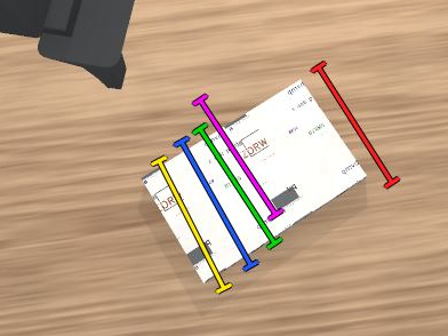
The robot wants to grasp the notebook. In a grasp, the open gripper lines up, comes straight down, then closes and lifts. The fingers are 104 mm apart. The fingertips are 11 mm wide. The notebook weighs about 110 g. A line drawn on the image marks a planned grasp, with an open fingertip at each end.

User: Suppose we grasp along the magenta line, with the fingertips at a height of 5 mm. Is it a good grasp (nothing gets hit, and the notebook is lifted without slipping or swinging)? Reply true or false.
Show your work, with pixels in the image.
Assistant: Open fingertips: [200, 99] and [275, 214]
Way in: a finger hits the notebook at [281, 209].
Answer: false
